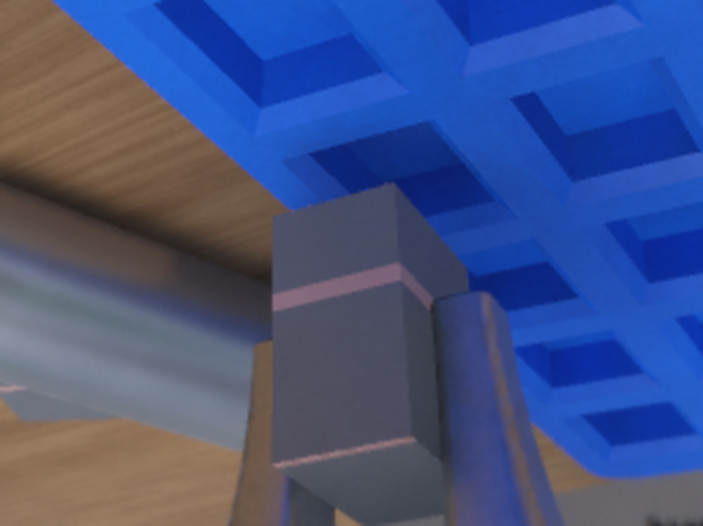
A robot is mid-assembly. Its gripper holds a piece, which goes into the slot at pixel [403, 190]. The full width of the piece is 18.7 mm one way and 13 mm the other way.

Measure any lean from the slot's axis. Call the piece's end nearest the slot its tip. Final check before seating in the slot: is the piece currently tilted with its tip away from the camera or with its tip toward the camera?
It is tilted with its tip 3° away from the camera.
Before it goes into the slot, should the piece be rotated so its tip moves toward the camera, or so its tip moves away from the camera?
It should be rotated so its tip moves toward the camera.
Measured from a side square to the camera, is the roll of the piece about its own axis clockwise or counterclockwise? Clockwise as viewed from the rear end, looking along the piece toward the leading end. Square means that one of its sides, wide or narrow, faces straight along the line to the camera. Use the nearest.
Counterclockwise
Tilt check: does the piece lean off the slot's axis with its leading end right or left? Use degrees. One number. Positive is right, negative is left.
-2
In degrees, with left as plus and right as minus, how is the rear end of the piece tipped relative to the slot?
-2°
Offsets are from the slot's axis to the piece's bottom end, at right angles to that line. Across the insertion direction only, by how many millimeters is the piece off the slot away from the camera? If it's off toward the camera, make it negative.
-7.6 mm
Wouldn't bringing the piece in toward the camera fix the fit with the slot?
No
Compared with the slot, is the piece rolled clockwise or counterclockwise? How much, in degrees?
2° clockwise
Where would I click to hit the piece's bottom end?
[372, 242]
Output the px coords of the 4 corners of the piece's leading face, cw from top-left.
[272, 215], [393, 181], [466, 267], [354, 295]
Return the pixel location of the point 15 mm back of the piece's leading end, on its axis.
[380, 383]
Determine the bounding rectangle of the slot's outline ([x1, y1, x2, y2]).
[303, 132, 497, 241]
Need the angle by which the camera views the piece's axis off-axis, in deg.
60
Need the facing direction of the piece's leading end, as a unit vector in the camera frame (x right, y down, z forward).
[0.00, -0.77, 0.64]
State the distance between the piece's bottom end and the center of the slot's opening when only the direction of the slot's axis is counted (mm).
10.2
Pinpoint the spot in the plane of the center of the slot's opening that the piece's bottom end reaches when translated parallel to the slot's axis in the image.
[371, 155]
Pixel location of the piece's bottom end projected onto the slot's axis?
[406, 275]
